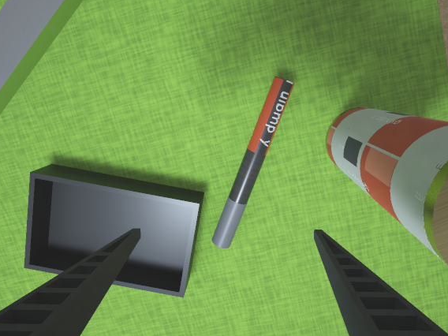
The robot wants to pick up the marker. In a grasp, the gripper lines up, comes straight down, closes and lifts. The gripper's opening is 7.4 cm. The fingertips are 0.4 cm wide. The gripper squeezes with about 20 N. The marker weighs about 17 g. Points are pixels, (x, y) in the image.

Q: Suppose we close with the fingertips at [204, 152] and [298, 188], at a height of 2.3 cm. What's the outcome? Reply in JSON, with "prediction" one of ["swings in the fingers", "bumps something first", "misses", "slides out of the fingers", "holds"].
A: {"prediction": "misses"}
